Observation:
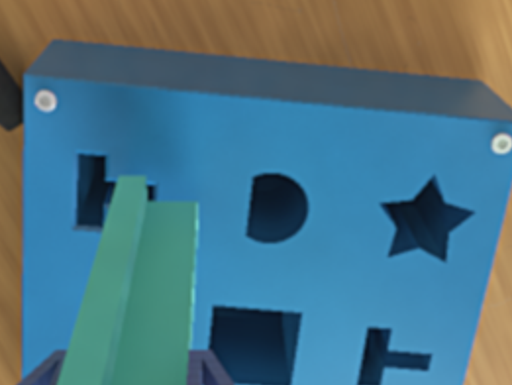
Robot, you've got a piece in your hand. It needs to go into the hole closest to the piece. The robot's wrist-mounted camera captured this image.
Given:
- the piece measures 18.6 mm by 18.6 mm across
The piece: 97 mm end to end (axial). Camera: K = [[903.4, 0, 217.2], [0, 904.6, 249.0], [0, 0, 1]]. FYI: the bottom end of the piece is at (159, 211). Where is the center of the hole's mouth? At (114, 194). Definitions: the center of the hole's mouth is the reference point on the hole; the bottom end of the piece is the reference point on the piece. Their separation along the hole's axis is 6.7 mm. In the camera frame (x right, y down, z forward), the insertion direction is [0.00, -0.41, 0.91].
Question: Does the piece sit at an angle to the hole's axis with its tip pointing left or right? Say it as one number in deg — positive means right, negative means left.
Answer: 0

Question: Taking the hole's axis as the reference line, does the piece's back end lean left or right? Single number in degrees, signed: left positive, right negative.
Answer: 0

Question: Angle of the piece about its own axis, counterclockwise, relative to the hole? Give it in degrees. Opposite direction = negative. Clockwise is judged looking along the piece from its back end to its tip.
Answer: 6

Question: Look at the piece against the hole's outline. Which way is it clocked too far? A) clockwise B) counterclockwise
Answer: B
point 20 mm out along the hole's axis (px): (105, 225)
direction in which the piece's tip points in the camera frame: [0.00, -0.41, 0.91]
